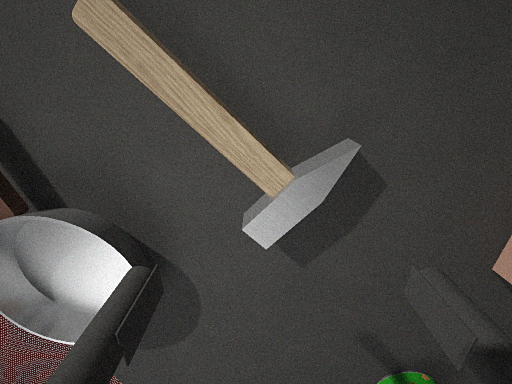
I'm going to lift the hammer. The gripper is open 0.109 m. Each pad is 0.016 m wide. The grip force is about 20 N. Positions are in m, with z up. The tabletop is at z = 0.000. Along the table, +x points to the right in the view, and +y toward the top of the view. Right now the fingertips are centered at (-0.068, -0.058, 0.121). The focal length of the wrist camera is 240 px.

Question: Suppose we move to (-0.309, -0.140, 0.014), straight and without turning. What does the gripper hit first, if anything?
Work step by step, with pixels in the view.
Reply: Path of the gripper's tip: (283, 279) to (29, 262)
Height above the table: 0.121 m to 0.014 m
After 0.228 m, a finger hits the pan at (122, 261).
Answer: The pan

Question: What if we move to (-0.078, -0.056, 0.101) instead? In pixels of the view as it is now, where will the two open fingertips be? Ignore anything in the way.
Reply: (156, 247) and (367, 248)

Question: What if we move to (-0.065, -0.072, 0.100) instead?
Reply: (184, 269) and (385, 270)

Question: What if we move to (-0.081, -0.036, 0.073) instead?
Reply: (164, 190) and (349, 190)
